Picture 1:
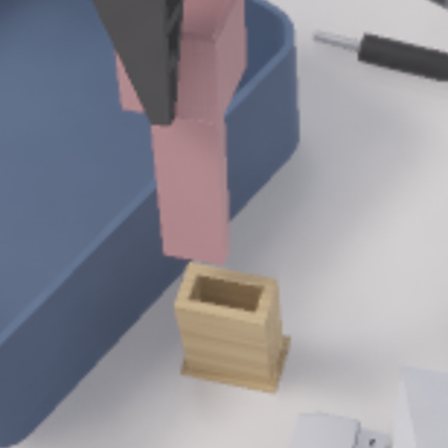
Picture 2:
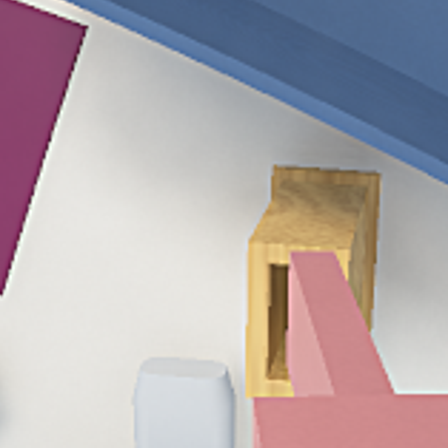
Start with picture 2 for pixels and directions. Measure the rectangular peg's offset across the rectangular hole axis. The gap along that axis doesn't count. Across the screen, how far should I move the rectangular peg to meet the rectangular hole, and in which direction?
1 mm to the left

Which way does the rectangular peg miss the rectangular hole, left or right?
right

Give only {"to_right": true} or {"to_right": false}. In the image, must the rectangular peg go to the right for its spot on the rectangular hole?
{"to_right": false}

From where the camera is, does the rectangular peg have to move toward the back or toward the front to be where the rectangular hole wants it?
back

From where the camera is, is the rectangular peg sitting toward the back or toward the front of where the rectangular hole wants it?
front

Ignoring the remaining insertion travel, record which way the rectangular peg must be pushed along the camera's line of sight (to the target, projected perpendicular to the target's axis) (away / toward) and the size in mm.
Away, 9 mm

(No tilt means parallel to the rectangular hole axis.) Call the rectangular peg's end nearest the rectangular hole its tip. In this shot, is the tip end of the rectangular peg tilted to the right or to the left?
It's tilted to the left.

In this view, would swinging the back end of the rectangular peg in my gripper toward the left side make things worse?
No

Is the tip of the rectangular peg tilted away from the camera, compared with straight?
Yes

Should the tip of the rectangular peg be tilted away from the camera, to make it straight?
No

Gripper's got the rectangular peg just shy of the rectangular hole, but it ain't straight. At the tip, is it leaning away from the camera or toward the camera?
Away
